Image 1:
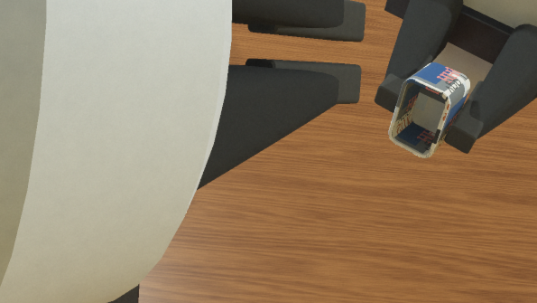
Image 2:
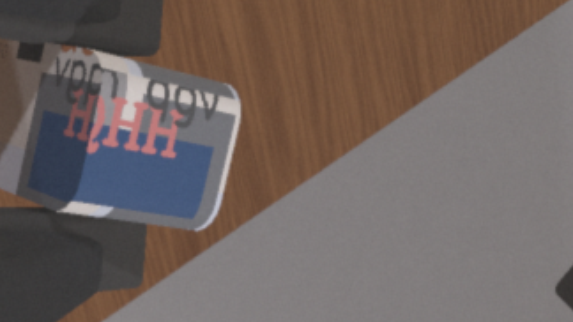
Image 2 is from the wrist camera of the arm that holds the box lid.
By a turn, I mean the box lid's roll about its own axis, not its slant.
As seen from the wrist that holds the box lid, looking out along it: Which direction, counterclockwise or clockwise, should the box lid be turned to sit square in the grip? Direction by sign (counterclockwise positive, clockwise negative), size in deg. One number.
7

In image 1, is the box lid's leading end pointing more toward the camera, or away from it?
Toward
